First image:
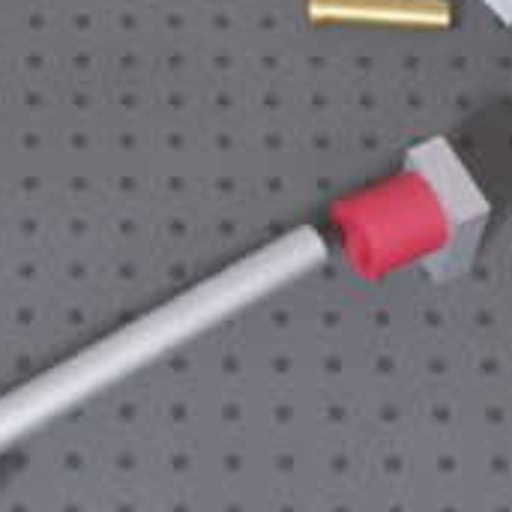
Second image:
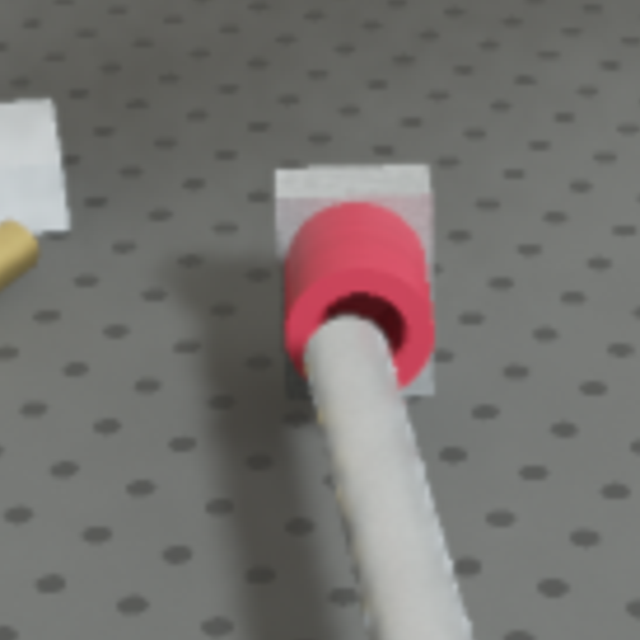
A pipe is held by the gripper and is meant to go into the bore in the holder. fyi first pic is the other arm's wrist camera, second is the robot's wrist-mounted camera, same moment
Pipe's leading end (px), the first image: (314, 244)
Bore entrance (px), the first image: (354, 240)
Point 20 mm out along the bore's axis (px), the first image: (250, 287)
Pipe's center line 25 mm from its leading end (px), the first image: (189, 316)
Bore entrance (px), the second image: (360, 335)
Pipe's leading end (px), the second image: (346, 355)
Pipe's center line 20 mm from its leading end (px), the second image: (376, 470)
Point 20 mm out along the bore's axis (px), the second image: (368, 446)
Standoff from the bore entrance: 7.1 mm
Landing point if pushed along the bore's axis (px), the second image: (343, 318)
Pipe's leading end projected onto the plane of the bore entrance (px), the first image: (351, 228)

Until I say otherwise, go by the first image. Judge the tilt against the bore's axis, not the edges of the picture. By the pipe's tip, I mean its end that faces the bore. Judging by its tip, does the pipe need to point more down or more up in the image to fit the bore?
down

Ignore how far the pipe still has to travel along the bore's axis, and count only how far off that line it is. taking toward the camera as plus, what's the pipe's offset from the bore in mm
+1.2 mm

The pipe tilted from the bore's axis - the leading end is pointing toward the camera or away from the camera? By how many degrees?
2° away

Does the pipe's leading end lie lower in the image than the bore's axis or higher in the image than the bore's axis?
Higher

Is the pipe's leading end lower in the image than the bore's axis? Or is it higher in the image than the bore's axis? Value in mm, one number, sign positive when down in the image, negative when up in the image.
-2.2

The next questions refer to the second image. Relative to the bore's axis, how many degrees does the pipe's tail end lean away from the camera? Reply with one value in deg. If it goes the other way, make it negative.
0

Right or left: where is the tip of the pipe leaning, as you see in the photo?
left

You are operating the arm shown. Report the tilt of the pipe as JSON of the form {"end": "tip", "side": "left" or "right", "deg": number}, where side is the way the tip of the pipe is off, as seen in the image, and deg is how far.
{"end": "tip", "side": "left", "deg": 6}
